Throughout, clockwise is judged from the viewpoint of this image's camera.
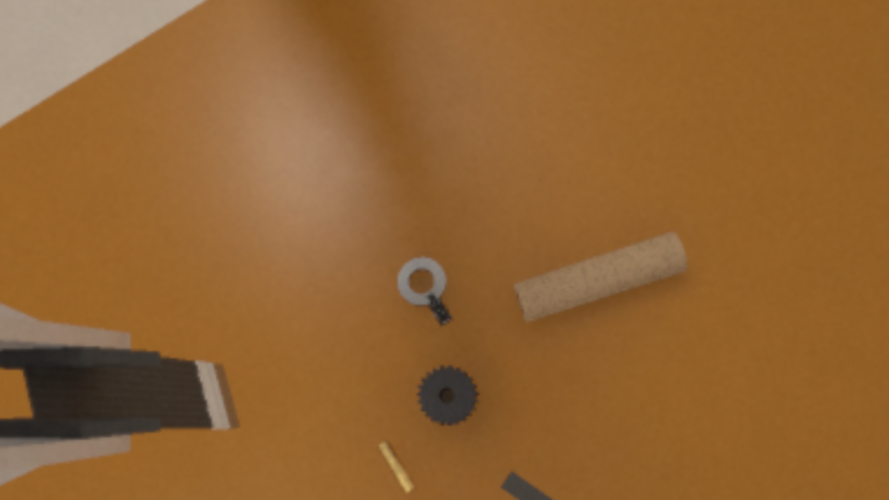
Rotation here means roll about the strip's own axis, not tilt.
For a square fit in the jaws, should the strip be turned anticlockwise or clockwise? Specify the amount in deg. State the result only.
clockwise, 18°
